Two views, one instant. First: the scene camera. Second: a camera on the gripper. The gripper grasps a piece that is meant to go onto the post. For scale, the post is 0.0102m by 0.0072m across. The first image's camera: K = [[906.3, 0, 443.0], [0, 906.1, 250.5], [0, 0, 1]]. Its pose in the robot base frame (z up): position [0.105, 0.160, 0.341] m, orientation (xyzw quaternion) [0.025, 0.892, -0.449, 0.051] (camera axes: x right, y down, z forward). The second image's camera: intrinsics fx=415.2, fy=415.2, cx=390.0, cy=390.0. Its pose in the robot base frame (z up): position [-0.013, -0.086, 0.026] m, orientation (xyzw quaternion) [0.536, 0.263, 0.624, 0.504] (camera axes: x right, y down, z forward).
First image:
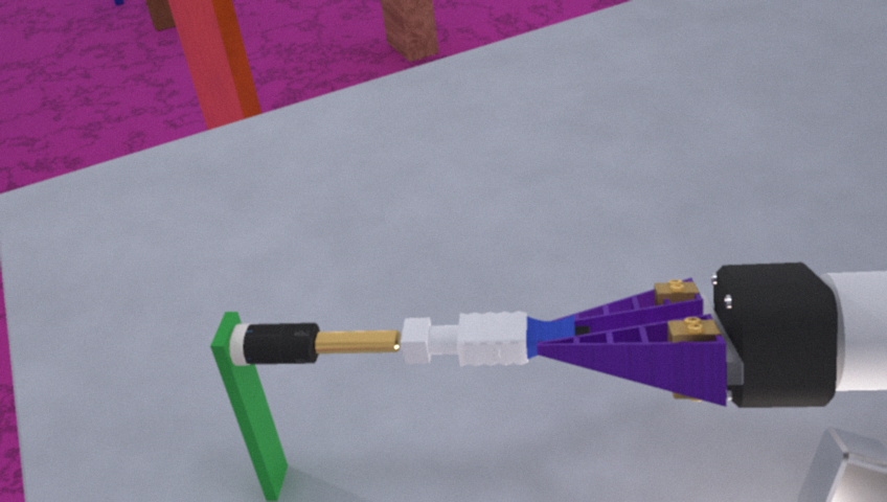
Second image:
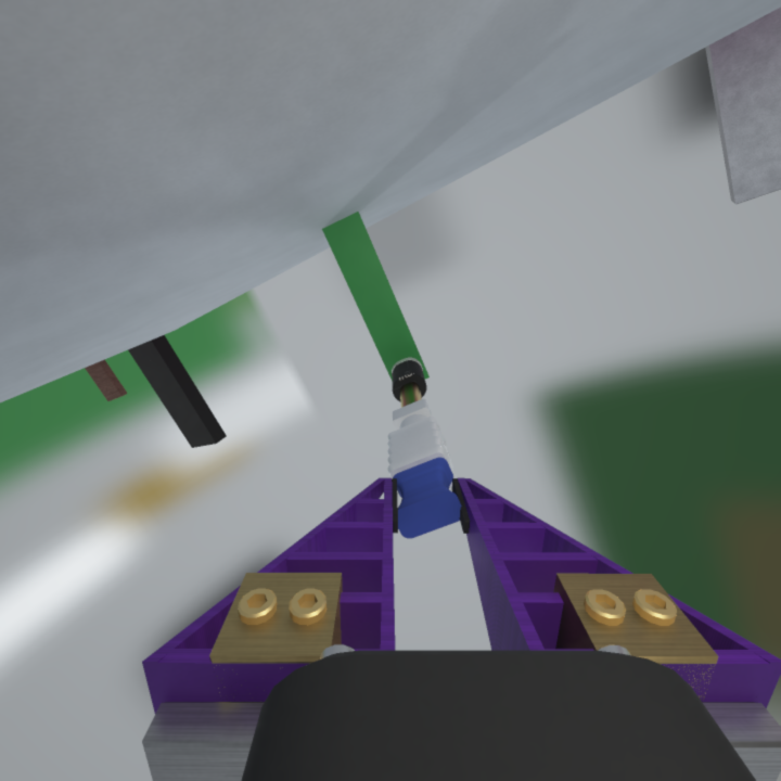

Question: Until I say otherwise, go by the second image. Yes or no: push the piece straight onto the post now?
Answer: Yes. It's lined up and straight, so push it straight on.
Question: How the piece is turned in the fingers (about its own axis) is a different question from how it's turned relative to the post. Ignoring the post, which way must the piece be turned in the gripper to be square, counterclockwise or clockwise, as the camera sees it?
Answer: It must be turned clockwise in the gripper.
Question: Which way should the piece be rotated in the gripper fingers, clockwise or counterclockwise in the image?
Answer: Clockwise
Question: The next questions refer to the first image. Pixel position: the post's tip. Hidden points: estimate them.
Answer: x=399, y=341
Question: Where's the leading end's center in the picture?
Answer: x=404, y=340
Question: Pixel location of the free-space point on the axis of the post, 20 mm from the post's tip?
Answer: x=447, y=340
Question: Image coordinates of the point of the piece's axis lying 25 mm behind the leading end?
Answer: x=464, y=339
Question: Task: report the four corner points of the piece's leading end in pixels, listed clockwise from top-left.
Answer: x=404, y=317, x=409, y=339, x=404, y=364, x=400, y=342
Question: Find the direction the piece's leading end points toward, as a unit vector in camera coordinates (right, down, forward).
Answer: [-0.99, 0.04, 0.15]
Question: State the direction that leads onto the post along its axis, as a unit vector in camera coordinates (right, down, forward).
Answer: [-0.99, 0.04, 0.14]
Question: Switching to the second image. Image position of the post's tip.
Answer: x=413, y=414
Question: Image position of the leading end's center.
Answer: x=413, y=416
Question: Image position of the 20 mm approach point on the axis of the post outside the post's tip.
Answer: x=416, y=434
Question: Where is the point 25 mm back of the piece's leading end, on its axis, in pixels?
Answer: x=417, y=442
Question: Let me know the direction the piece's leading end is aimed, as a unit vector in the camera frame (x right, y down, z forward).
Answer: [0.00, -0.32, 0.95]
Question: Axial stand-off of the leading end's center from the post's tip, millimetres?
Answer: 2.1 mm
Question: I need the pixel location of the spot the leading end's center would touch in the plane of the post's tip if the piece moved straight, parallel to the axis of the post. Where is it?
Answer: x=413, y=415
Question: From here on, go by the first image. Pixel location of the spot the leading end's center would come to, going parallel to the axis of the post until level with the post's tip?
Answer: x=399, y=340
